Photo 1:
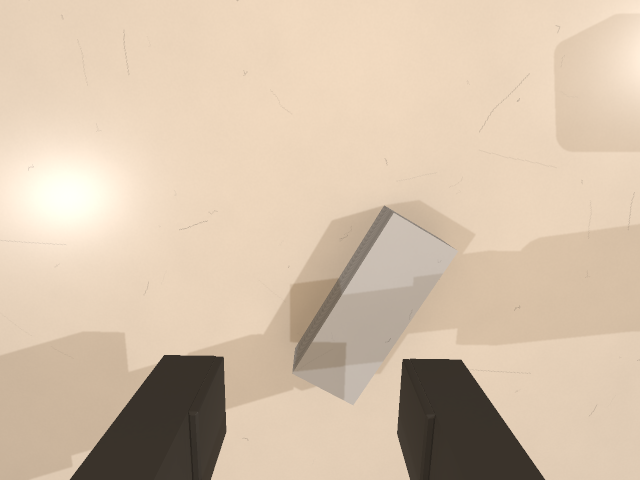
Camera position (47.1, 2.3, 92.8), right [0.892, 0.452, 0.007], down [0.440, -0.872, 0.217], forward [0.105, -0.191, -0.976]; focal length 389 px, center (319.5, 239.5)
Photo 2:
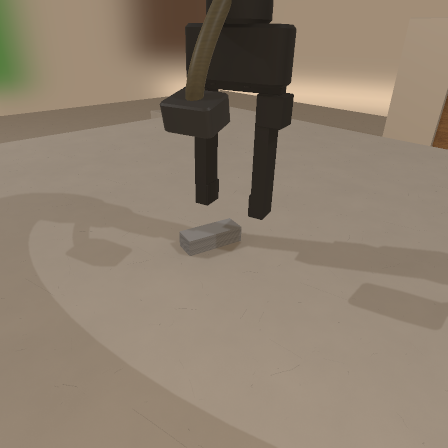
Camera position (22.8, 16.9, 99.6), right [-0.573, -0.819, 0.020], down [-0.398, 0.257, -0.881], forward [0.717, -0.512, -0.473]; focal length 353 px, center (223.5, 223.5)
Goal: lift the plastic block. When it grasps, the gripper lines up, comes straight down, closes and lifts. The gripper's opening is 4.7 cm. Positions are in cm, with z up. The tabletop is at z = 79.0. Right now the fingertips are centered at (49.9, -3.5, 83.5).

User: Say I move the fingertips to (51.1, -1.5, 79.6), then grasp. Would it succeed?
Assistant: Yes

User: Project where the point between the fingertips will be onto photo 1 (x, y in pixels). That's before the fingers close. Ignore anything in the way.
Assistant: (367, 300)
